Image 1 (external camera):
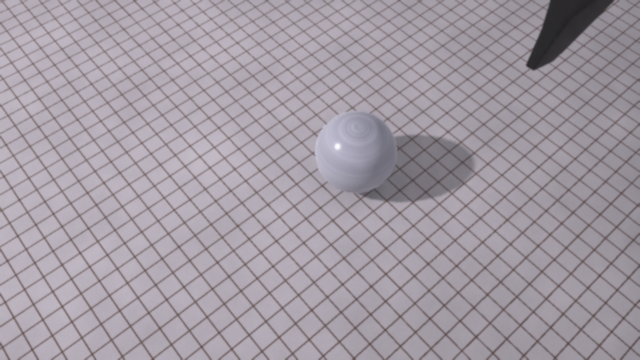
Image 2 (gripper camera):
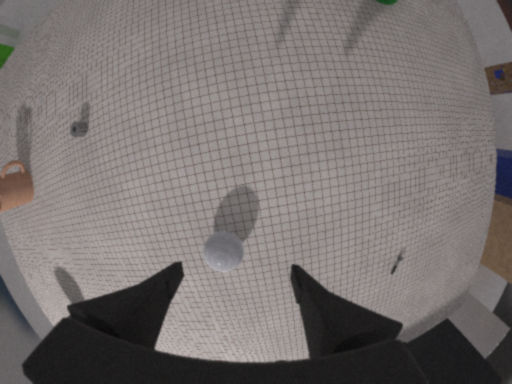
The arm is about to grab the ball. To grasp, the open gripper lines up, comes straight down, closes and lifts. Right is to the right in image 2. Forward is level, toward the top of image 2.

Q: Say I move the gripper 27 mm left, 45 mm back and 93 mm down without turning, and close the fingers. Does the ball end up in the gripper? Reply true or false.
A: true

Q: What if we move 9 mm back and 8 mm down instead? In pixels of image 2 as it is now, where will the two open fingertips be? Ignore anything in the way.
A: [188, 273] and [286, 276]

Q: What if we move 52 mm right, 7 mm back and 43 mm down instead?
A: [265, 247] and [341, 244]
